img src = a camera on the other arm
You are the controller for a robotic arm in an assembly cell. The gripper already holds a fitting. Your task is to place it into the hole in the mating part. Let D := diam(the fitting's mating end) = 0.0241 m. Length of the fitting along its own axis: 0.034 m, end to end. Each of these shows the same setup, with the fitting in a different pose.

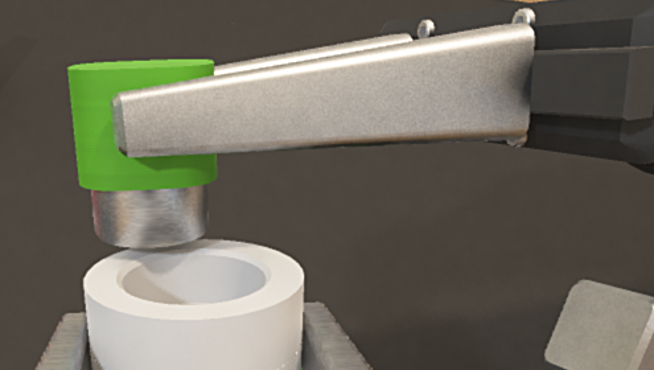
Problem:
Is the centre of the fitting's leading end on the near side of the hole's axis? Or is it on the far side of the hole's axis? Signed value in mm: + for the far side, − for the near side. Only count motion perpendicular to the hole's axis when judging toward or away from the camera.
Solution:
18.8
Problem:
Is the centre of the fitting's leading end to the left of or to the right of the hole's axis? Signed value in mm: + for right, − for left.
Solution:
-7.9
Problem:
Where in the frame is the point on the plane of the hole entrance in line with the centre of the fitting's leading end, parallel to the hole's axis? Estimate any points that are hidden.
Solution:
[153, 244]

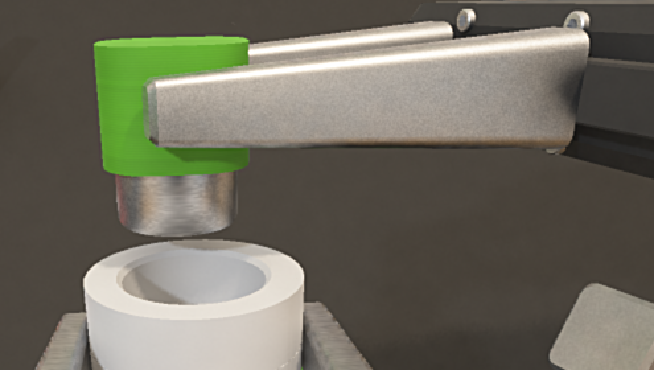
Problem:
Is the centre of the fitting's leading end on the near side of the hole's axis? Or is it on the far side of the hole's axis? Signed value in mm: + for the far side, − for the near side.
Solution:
12.8
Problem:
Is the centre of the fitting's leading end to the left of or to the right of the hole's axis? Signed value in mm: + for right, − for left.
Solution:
-2.6
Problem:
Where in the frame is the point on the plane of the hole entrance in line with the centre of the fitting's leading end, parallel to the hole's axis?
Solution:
[179, 252]

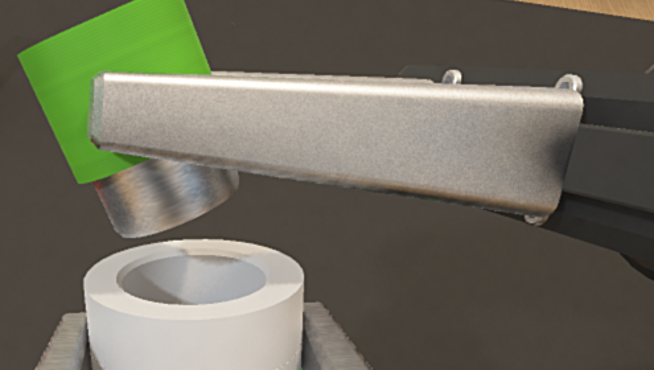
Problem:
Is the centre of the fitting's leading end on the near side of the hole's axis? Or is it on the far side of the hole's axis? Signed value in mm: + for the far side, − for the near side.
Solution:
-2.0
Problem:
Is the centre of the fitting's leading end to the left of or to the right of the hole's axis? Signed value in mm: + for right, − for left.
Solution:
-2.2
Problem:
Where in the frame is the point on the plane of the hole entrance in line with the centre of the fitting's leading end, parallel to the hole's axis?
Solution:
[182, 278]

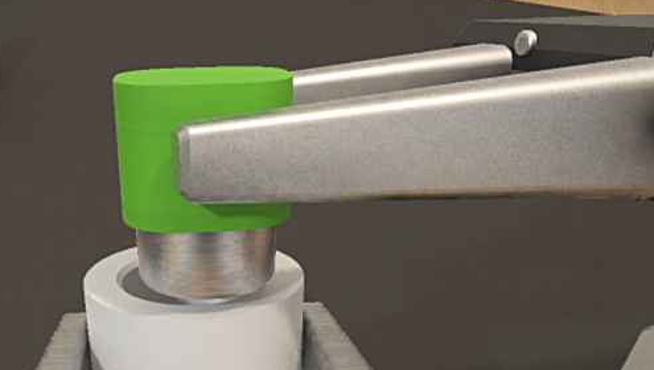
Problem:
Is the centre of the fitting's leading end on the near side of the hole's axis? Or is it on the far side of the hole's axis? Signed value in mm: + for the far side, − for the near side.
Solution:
-8.3
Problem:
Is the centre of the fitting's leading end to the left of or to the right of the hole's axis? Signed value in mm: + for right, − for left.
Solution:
2.5
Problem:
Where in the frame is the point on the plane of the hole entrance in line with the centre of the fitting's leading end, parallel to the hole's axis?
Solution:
[207, 290]

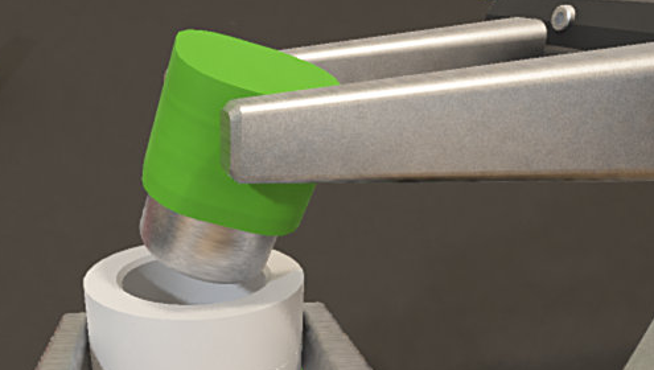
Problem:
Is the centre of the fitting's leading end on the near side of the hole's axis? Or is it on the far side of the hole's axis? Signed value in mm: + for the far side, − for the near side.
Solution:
-2.8
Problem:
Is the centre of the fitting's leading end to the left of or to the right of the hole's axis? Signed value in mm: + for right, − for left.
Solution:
1.7
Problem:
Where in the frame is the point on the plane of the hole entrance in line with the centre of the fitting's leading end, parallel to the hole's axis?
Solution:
[203, 279]

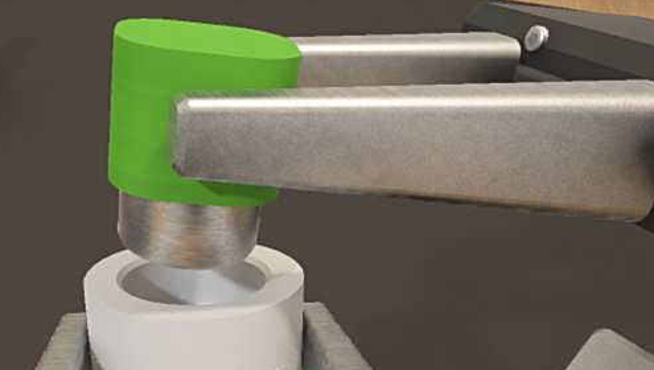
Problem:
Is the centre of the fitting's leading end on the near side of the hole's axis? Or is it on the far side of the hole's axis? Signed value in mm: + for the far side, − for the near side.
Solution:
-7.6
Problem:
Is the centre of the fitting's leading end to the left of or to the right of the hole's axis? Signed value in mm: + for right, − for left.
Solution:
-1.1
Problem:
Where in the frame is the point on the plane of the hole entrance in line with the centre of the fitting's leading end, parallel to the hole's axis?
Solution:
[188, 289]

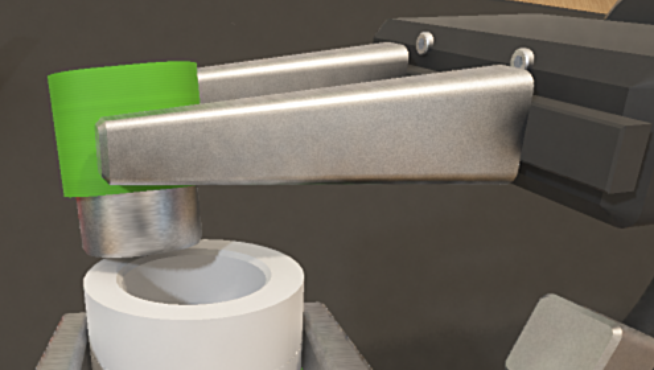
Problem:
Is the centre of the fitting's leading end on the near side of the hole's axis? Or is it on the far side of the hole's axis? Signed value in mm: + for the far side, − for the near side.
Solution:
10.9
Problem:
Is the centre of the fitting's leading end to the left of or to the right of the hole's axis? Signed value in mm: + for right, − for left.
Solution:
-9.6
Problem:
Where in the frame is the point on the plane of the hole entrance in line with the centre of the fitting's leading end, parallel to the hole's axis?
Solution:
[144, 257]
